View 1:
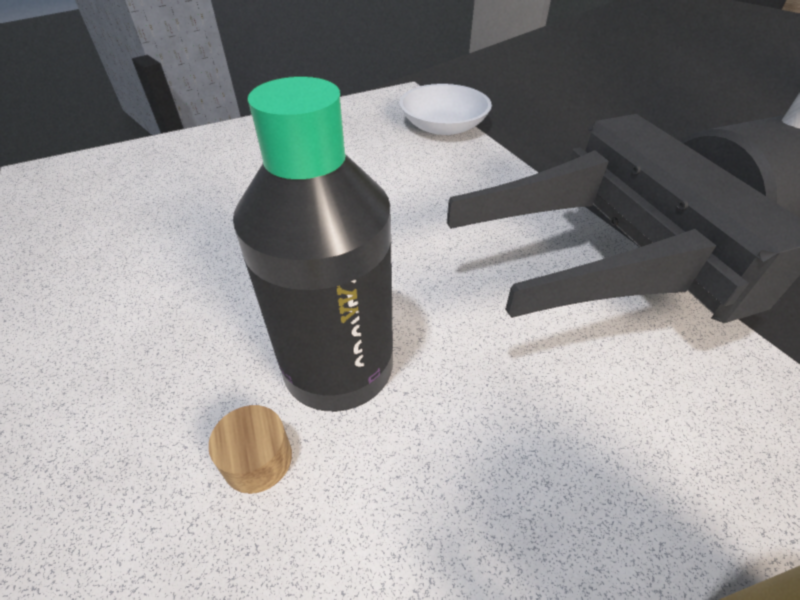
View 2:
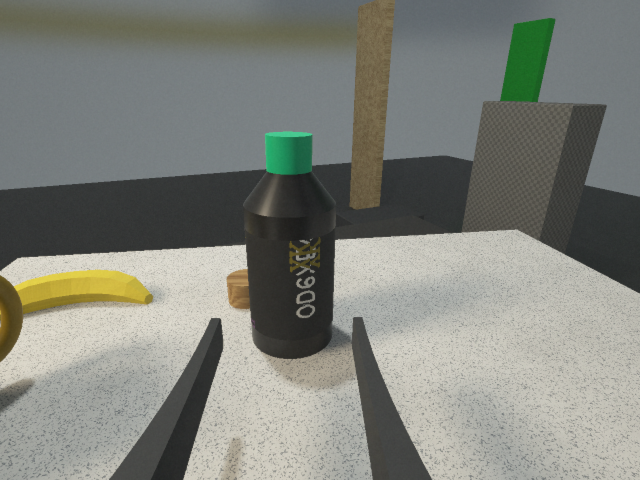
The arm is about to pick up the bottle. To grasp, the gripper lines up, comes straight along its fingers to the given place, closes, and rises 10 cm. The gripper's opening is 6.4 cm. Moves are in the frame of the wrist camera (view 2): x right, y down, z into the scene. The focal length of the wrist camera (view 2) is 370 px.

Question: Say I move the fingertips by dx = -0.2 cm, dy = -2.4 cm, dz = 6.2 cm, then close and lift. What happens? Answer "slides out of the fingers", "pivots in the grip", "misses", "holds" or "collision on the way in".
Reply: holds

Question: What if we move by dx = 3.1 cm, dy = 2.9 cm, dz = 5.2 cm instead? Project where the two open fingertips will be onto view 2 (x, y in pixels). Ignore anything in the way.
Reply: (293, 356) and (394, 355)

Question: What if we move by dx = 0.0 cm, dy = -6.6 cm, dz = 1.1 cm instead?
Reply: (227, 198) and (350, 199)
